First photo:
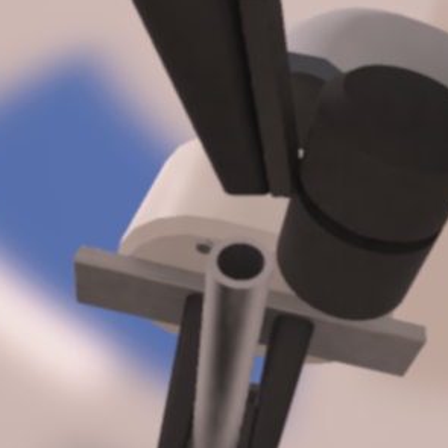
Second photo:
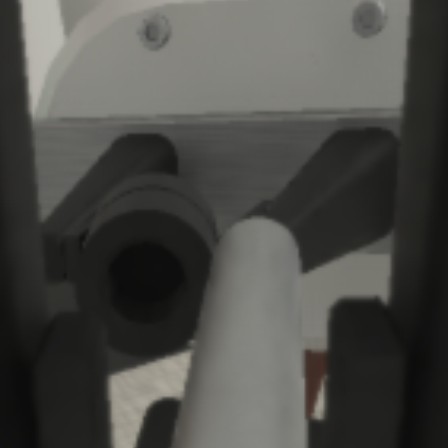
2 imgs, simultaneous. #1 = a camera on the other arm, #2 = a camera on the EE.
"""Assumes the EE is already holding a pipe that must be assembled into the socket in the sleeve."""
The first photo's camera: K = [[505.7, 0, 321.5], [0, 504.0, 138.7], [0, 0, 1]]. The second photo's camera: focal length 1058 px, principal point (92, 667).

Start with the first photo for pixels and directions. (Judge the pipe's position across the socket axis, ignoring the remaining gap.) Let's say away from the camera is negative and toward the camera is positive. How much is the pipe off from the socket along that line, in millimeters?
-3.4 mm
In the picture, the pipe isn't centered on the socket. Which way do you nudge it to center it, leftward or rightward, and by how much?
Rightward, 12.9 mm
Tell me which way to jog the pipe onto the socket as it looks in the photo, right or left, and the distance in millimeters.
Right, 12.9 millimeters
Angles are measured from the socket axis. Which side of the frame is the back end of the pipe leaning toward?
Right
